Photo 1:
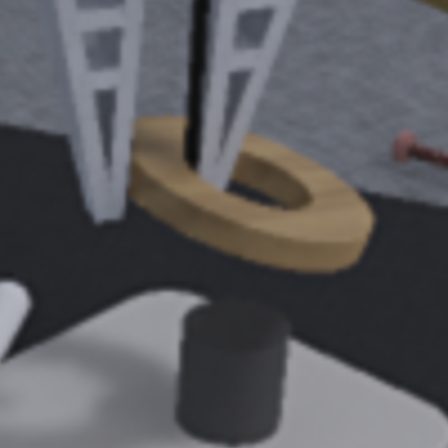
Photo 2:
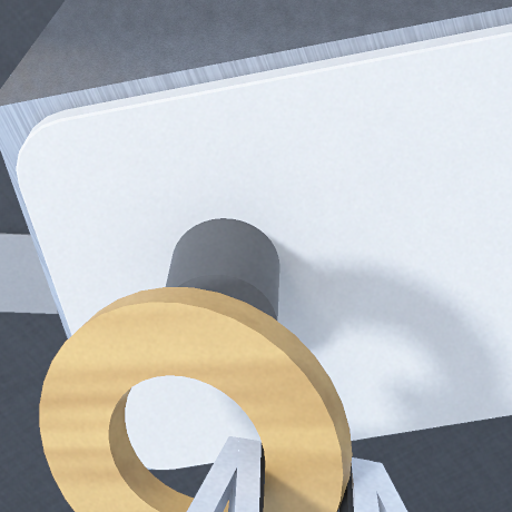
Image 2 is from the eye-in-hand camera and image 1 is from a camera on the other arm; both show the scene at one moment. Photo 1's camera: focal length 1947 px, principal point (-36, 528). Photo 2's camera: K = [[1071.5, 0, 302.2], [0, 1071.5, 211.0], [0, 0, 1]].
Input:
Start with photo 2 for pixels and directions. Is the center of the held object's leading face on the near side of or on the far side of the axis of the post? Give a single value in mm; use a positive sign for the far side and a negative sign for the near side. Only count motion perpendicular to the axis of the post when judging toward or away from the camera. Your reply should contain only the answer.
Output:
4.3
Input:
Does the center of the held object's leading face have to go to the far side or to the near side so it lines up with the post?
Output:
Near side
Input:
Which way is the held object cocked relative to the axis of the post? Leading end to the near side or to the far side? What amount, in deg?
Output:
4.4 degrees to the far side
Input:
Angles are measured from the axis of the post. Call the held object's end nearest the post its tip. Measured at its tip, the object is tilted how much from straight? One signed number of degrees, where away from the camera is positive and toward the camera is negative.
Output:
+4.4°
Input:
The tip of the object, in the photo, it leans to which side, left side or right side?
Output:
right
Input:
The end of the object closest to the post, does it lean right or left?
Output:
It leans right.
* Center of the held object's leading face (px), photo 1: (236, 205)
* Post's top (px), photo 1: (236, 325)
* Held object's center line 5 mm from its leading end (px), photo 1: (247, 178)
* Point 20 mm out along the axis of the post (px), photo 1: (245, 220)
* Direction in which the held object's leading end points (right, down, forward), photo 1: [-0.29, 0.80, 0.52]
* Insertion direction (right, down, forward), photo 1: [0.00, 0.81, 0.58]
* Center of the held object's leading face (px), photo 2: (199, 430)
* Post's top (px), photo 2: (217, 326)
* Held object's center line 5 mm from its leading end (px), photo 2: (186, 449)
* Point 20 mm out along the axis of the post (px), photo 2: (207, 404)
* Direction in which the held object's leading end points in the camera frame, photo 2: [0.27, -0.32, 0.91]
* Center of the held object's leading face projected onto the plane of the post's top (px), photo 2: (210, 348)
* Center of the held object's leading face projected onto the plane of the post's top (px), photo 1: (226, 312)
